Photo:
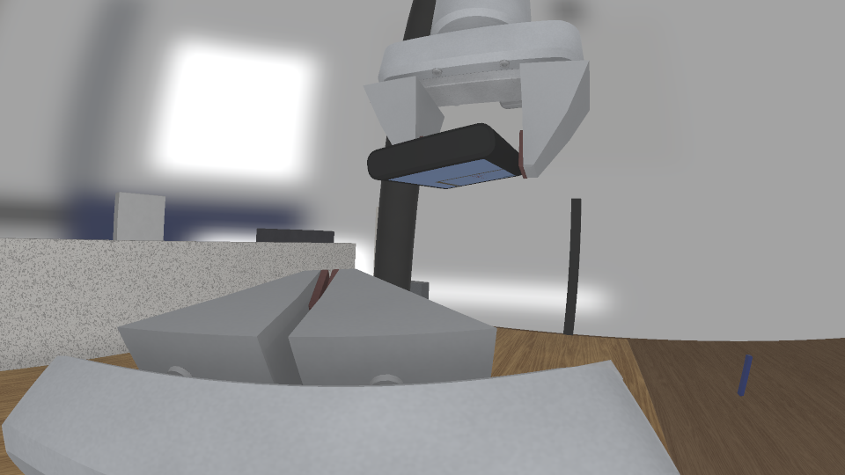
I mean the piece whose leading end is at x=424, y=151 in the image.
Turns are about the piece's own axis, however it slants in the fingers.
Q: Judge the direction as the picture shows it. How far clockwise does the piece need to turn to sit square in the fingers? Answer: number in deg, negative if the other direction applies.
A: 10
